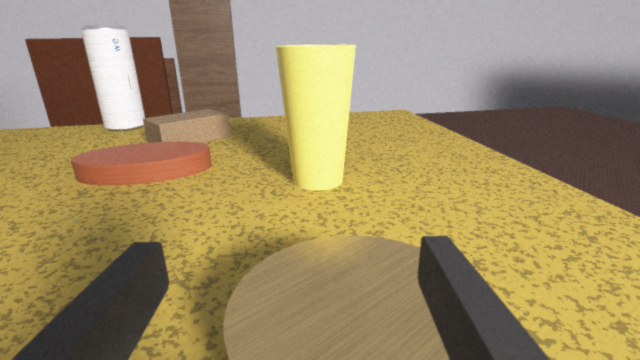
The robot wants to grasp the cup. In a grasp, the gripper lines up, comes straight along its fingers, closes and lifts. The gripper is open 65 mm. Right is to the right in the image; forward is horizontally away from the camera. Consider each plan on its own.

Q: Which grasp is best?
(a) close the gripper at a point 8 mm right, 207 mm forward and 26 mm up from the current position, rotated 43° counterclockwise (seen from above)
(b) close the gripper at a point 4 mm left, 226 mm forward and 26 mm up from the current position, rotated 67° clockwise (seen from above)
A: (a)

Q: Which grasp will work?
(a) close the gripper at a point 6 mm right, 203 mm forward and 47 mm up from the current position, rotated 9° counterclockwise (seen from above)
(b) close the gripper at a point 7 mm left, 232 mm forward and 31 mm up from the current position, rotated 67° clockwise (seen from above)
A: (a)
